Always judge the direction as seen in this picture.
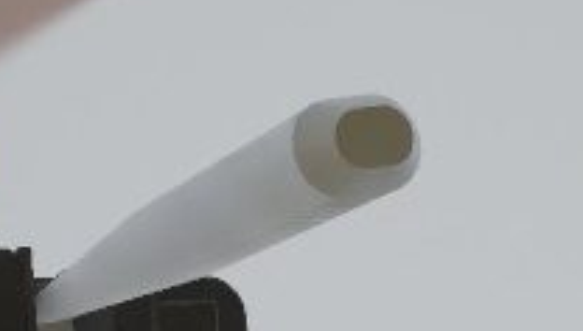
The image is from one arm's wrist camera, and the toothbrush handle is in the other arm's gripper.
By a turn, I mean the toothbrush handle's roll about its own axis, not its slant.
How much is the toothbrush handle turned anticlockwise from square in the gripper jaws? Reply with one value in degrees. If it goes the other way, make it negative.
9
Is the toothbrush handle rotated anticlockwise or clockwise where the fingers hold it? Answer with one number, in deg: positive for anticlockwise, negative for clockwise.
9
